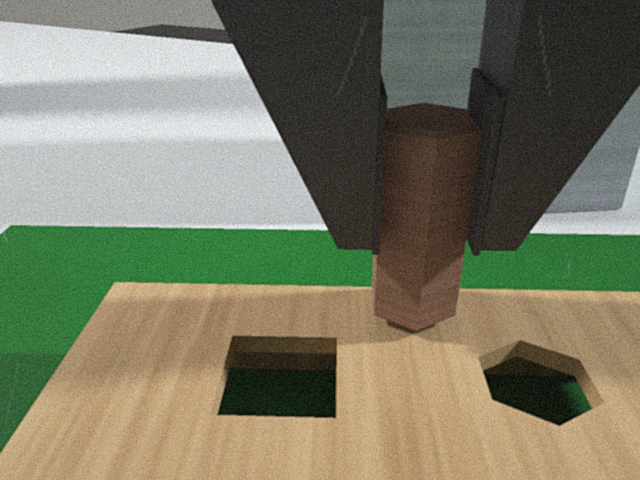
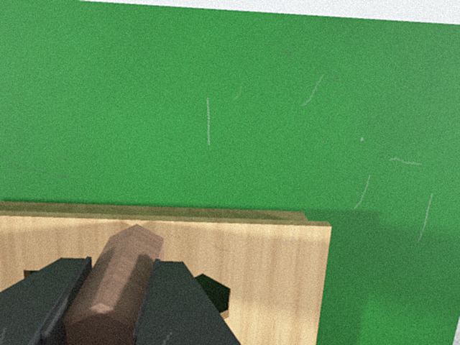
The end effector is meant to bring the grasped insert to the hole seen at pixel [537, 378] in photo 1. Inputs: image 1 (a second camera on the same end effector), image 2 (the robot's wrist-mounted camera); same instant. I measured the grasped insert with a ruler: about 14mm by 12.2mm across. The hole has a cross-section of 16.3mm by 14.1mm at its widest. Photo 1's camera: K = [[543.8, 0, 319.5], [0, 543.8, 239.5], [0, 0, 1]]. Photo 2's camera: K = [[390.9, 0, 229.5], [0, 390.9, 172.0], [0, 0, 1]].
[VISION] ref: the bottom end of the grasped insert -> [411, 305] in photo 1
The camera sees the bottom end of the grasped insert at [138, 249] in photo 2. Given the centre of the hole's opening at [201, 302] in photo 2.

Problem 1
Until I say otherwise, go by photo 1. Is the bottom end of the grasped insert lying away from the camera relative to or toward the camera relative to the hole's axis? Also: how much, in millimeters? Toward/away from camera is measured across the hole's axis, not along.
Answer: away, 9 mm
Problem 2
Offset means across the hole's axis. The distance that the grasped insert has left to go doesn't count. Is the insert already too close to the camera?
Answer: No
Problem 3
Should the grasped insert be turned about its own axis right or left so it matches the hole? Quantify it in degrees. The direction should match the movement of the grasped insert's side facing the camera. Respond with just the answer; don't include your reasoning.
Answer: 0°
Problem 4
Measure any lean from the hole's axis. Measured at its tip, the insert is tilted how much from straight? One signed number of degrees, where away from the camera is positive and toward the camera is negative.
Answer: +2°
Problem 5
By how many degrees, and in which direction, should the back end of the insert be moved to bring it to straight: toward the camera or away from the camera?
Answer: 2°, away from the camera
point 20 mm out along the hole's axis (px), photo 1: [571, 248]
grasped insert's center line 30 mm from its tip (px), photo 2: [101, 342]
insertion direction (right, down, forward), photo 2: [-0.04, -0.28, 0.96]
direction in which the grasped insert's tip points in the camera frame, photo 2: [-0.03, -0.31, 0.95]
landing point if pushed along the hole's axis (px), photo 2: [138, 247]
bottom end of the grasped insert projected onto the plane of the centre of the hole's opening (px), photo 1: [410, 311]
